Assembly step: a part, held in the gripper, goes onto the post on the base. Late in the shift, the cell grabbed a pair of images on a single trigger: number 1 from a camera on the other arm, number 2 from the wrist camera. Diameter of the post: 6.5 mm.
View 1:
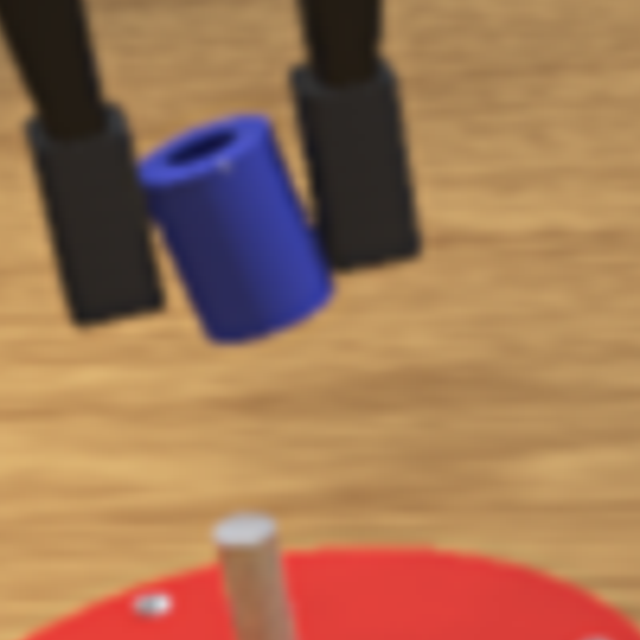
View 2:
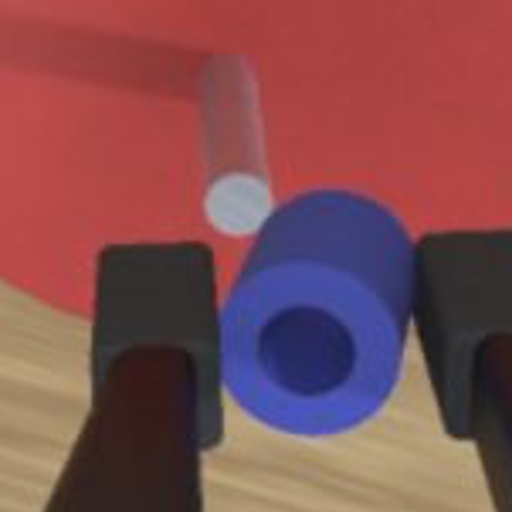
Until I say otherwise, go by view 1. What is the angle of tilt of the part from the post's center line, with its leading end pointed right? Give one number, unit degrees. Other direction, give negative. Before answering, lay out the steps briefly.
Leading end at (271, 311)
10 mm back along its center line: (232, 221)
If it were straight, that would be at (254, 218)
The difference has a component of 21.9 px left
At about 10.08 px/mm, that's 21.9 / 10.08 = 2.2 mm
Its back end leans asin(2.2 / 10) = 13° that way, so its leading end points right
=> 13

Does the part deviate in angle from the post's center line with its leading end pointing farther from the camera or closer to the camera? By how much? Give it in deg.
closer, 4°

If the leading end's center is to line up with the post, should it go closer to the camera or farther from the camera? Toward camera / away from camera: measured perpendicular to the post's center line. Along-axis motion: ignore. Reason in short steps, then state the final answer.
View 1: leading end at (271, 311), post at (244, 529)
View 2: leading end at (333, 268), post at (238, 204)
Let g be the gap along the axis, d the offset away from view 1's camera, and s the offset to the right in view 1
s ≈ 6.9 mm
In view 1 it looks 21.0 mm out along the axis: 0.88 g + 0.47 d - 0.01 s = 21.0
In view 2 it looks 6.2 mm out along the axis: 0.42 g - 0.9 d + 0.16 s = 6.2
Solving: g = 21.6 mm, d = 4.4 mm
=> closer
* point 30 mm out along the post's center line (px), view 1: (191, 260)
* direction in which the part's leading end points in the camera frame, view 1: [0.32, 0.77, 0.56]
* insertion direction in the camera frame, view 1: [0.10, 0.79, 0.61]
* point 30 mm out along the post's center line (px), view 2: (254, 355)
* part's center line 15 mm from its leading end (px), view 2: (310, 337)
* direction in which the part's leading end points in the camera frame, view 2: [0.21, -0.36, 0.91]
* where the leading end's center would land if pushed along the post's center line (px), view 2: (313, 168)
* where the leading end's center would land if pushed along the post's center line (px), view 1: (305, 499)
